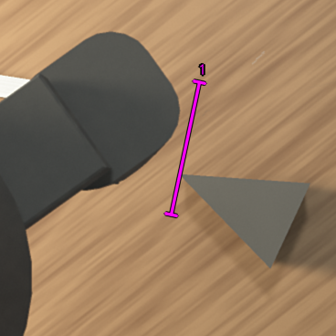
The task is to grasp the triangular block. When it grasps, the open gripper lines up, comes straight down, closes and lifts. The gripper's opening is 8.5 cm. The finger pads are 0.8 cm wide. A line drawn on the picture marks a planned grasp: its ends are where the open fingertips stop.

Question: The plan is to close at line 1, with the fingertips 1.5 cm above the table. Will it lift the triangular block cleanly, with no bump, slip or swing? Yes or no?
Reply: No
